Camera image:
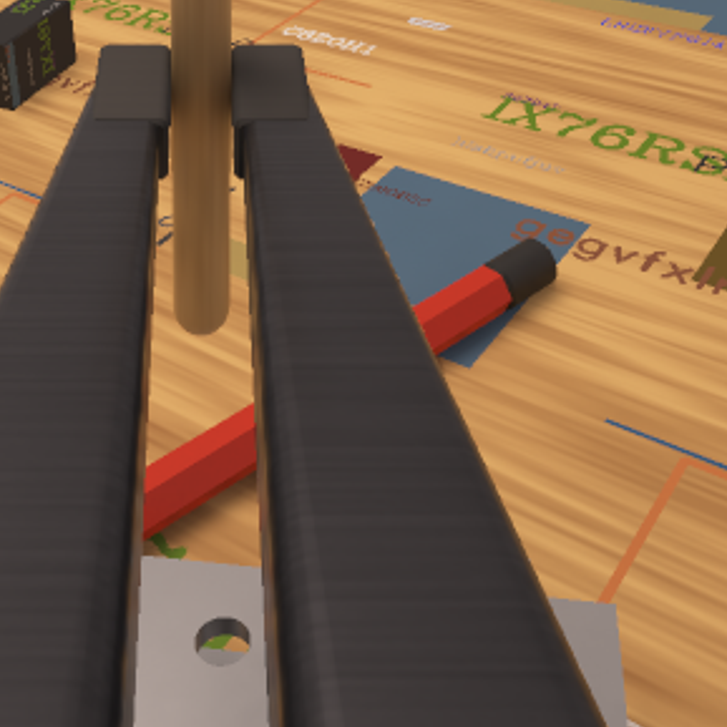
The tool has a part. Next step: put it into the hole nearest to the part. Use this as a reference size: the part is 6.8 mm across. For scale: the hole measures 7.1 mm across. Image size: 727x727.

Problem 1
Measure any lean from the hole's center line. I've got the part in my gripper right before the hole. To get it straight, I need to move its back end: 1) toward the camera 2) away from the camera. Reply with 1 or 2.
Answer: 2
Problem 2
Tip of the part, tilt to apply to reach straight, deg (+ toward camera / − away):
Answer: 4.9°
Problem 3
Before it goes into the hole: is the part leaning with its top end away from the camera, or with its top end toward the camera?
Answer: toward
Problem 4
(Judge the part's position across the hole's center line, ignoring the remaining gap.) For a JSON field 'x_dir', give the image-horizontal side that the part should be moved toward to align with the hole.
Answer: left
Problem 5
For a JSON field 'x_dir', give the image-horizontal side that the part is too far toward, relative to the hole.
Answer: right
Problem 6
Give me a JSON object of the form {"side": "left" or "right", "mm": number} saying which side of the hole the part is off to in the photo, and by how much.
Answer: {"side": "right", "mm": 1.2}
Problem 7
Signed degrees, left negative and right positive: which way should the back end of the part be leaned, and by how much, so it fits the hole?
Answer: -4.7°
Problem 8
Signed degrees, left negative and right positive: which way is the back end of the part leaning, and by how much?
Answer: +4.7°
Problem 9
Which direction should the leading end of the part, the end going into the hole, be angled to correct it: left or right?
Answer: right
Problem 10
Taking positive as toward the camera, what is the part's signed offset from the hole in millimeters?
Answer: -2.3 mm
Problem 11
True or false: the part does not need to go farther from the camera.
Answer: True
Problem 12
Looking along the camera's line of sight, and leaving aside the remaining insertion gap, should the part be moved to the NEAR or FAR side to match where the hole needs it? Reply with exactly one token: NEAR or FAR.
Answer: NEAR
